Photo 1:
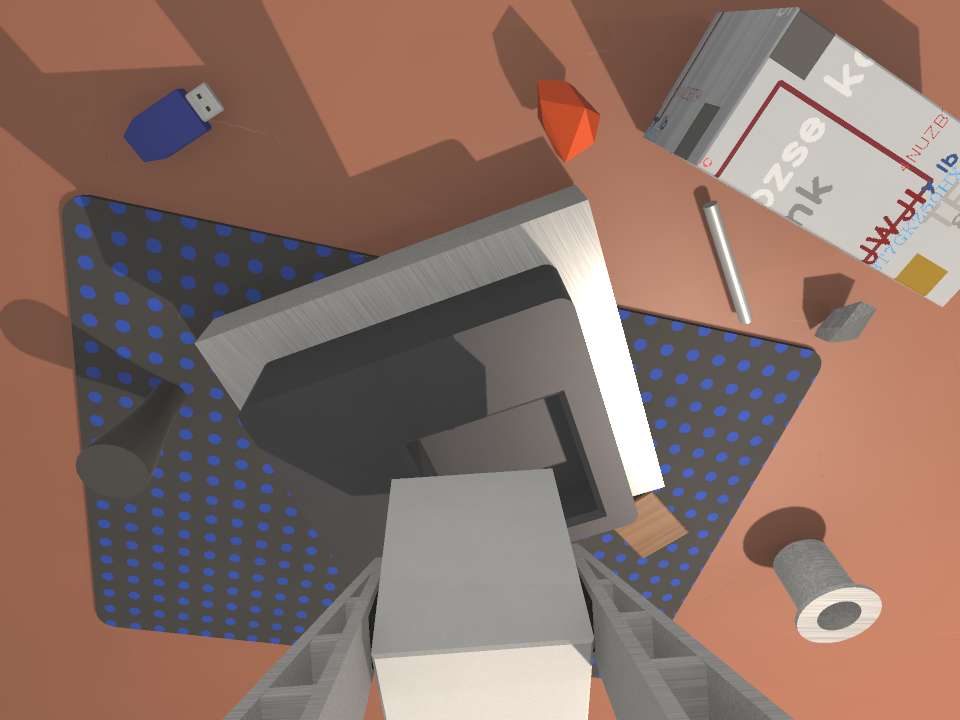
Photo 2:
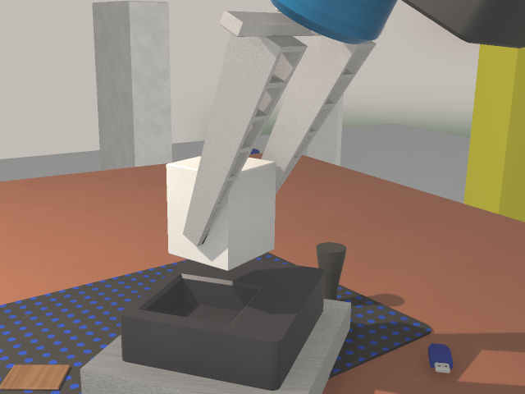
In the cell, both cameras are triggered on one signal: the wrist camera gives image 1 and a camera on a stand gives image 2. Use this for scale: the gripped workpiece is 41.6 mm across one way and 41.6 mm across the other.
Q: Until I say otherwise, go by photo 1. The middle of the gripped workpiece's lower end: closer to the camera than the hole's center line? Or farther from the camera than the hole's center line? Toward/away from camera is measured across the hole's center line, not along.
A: Closer
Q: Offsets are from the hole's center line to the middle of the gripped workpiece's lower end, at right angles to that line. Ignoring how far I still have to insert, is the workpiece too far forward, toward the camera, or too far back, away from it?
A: It's too far forward.
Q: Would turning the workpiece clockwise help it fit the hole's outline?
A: No.
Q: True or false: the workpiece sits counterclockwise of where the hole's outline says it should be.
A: False.
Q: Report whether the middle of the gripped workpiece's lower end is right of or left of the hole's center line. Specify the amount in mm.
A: Left, 10 mm
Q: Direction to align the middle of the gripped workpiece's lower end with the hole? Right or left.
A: Right
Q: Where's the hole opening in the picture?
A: x=506, y=482
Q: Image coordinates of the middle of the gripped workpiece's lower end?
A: x=475, y=531
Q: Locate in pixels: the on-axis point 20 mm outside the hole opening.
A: x=512, y=528
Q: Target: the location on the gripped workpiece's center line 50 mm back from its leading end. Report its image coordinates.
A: x=487, y=712
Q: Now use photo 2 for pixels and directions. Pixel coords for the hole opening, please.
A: x=203, y=296
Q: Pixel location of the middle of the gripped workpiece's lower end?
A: x=222, y=251
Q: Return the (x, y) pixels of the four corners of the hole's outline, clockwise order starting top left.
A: x=143, y=308, x=182, y=275, x=259, y=286, x=228, y=322
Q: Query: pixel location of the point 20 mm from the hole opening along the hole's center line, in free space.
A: x=203, y=263
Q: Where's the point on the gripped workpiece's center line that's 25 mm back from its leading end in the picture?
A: x=222, y=208
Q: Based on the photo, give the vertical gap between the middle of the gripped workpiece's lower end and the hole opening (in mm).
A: 24 mm
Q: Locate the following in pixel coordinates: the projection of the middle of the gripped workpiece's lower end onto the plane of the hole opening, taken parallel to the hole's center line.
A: x=222, y=292
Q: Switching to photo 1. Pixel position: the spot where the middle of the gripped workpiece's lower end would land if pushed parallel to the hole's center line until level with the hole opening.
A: x=472, y=473
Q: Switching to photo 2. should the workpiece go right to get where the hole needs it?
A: no
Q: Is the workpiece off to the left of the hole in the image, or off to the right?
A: It's off to the right.
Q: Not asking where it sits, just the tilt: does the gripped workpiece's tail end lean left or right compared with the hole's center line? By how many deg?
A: 0.0°
